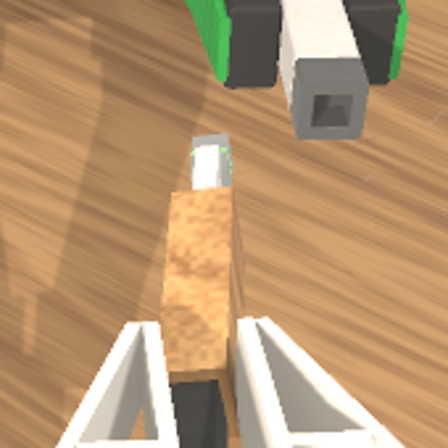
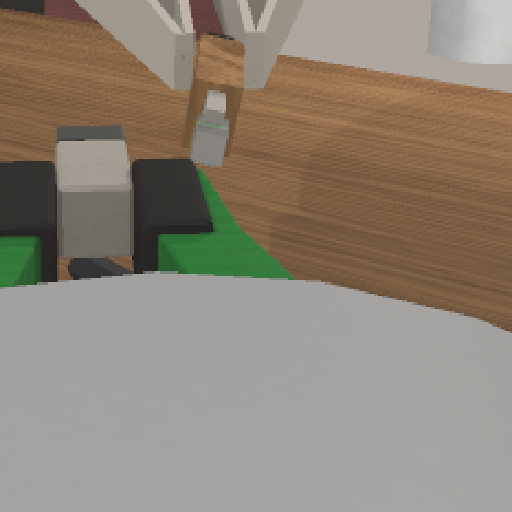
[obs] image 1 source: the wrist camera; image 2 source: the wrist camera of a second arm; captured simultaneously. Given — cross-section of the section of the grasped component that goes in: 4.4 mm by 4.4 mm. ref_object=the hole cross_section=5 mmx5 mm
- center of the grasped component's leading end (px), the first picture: (213, 148)
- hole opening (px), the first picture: (332, 111)
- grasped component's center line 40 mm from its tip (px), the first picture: (200, 376)
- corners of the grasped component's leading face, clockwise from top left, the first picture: (193, 136), (227, 132), (232, 160), (198, 164)
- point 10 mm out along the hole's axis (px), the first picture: (345, 158)
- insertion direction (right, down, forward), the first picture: [-0.09, -0.69, 0.71]
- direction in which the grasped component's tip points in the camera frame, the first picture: [0.05, -0.70, 0.71]
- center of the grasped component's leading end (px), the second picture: (208, 148)
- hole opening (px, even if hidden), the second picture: (90, 158)
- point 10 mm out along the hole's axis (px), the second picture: (88, 135)
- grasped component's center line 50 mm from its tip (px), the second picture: (217, 60)
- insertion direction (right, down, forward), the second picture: [0.01, 0.24, -0.97]
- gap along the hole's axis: 6.0 mm
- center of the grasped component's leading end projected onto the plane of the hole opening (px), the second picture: (213, 162)
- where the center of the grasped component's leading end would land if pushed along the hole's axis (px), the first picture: (208, 120)
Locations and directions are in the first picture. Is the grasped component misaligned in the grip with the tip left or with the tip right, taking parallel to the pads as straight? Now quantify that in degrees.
right, 7.6°
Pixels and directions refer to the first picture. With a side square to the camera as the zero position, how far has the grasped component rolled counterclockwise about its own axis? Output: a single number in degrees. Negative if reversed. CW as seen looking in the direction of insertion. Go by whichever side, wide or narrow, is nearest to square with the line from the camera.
11.2
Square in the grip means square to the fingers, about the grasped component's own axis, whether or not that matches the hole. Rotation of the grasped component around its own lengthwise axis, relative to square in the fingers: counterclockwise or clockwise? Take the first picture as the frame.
counterclockwise
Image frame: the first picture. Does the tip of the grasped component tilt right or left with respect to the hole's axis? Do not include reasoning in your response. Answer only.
right
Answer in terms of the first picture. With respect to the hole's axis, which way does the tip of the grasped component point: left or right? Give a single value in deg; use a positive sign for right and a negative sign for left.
7.5
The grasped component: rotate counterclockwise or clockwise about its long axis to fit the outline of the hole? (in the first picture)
clockwise
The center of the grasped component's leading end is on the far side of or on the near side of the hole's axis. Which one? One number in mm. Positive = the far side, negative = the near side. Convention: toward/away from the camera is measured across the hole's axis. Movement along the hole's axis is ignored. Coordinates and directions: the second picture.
4.1
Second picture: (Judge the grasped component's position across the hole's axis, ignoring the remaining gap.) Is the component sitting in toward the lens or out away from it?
out
